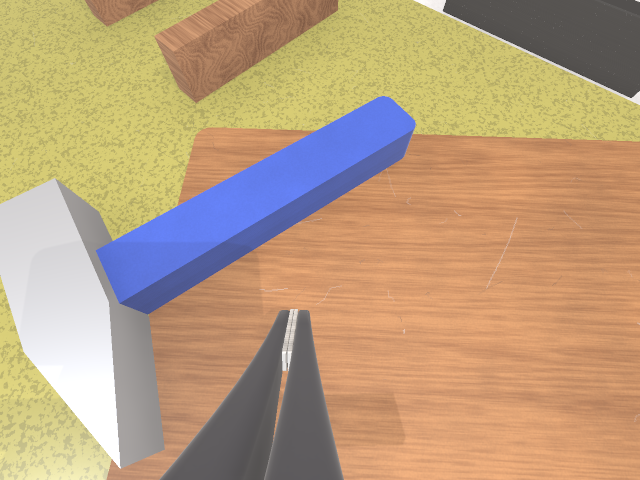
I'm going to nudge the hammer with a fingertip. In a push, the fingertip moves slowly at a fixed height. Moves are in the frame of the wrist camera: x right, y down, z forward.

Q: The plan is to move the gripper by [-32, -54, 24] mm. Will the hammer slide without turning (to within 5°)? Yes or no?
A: No

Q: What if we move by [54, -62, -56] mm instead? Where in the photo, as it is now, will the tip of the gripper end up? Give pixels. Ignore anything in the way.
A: [513, 98]

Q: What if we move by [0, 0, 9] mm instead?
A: [296, 311]
